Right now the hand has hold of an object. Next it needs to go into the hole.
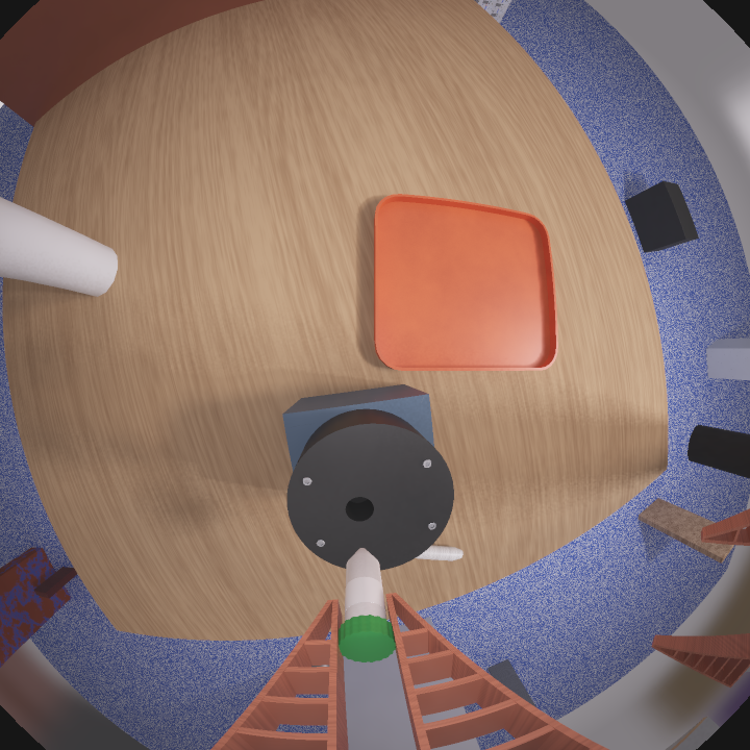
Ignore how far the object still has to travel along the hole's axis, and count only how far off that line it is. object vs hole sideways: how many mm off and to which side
1 mm, left
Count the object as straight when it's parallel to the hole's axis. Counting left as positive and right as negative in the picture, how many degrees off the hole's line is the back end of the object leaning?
2°
